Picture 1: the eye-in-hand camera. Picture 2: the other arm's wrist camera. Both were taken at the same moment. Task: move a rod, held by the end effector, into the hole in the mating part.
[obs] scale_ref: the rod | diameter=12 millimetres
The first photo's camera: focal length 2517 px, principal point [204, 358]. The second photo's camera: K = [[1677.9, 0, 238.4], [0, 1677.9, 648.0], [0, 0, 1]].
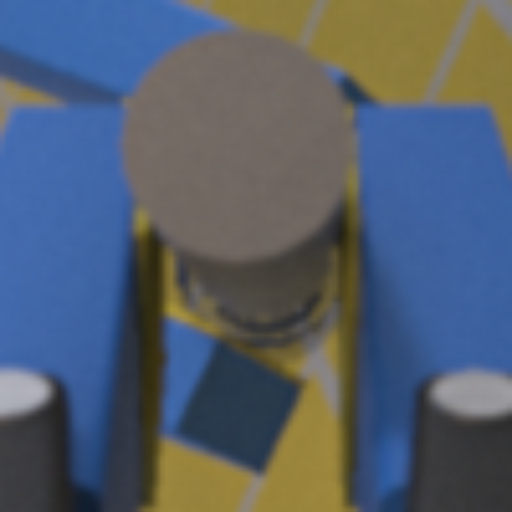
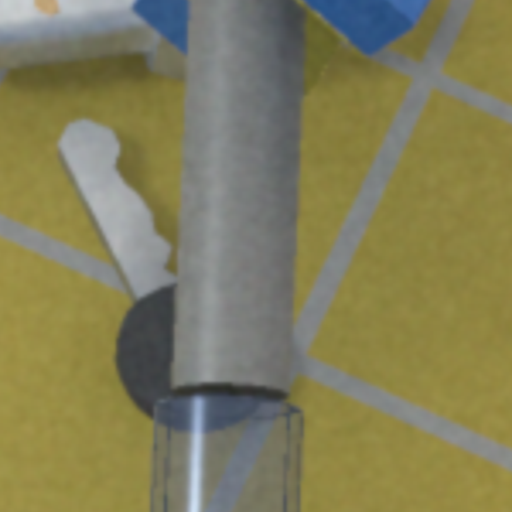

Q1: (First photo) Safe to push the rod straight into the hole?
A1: Yes. It's lined up and straight, so push it straight in.
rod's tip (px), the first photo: [261, 249]
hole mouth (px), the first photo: [261, 249]
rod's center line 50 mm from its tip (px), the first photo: [249, 199]
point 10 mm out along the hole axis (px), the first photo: [260, 241]
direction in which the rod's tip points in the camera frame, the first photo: [0.04, 0.02, 1.00]
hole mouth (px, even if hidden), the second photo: [229, 407]
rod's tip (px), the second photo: [231, 393]
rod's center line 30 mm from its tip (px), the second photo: [244, 100]
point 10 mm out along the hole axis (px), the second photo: [233, 309]
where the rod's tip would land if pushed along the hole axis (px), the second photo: [230, 407]
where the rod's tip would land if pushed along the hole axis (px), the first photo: [261, 250]
